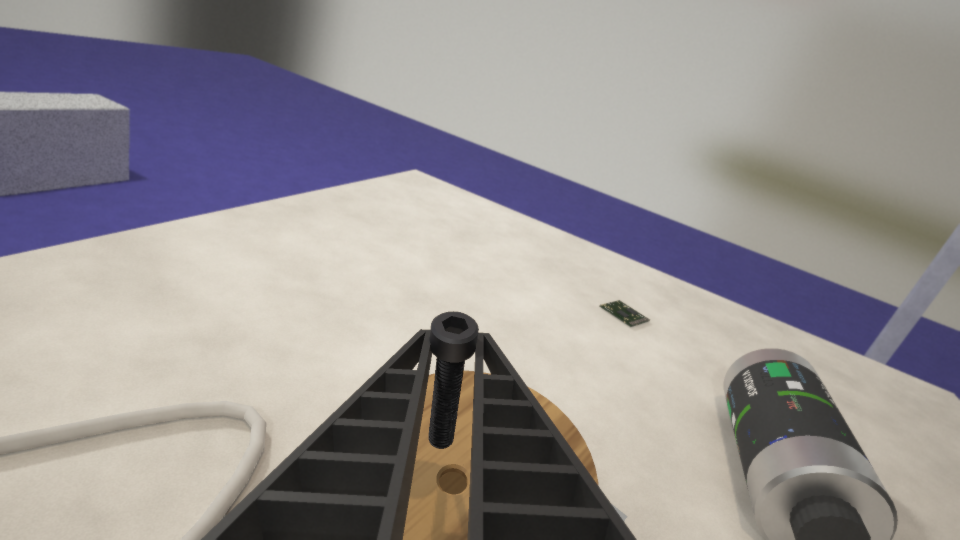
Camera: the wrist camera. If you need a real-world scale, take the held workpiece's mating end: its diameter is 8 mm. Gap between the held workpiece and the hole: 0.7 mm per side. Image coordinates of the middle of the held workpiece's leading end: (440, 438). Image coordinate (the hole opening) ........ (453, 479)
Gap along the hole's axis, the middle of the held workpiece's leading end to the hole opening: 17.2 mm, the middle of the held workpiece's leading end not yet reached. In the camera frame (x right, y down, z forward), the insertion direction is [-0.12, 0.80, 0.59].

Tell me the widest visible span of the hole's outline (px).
29 px
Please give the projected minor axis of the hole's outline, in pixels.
26 px
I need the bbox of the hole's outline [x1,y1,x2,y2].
[439, 466, 467, 492]
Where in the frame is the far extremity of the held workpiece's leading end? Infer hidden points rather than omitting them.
(442, 428)
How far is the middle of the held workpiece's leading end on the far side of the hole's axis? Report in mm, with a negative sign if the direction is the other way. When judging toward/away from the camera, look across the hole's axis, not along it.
2.1
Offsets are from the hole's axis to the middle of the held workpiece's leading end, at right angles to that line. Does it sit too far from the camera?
Yes.
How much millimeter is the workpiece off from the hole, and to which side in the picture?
5.8 mm to the left
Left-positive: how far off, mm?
5.8 mm
